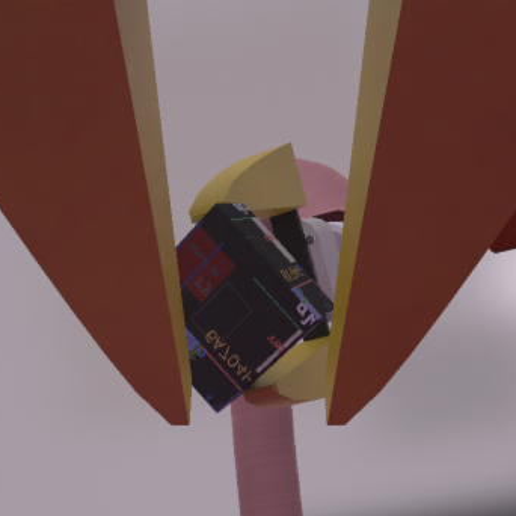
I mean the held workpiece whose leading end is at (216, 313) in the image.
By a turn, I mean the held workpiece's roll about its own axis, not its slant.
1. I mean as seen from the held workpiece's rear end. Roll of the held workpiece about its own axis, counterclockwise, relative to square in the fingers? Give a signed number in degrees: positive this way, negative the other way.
-27.4
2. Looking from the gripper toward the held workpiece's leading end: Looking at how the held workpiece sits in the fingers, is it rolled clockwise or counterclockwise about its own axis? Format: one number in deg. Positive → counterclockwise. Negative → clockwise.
-27.4
